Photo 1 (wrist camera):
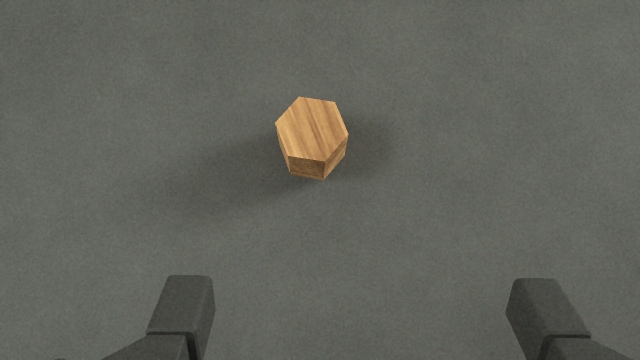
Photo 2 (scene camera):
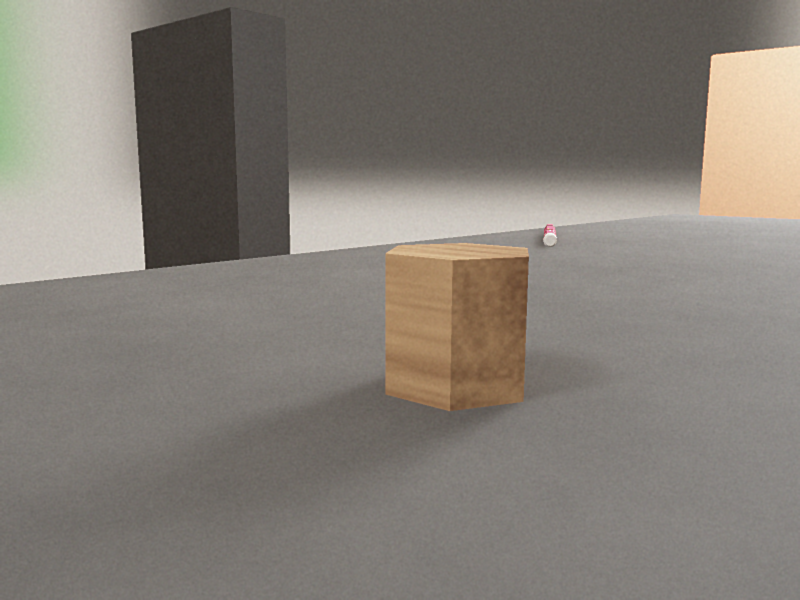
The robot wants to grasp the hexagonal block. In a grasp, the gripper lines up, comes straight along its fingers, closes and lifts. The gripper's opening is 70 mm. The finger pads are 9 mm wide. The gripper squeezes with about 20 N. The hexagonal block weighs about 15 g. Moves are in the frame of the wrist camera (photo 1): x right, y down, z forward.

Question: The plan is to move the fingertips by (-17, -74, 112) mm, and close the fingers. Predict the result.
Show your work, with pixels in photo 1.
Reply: Open fingertips: (229, 78) and (379, 80)
Their height above the table: 39 mm
Way in: clear.
Between the pads: nothing. They close 6 mm to the side of it.
Answer: The fingers miss it, and close on air.
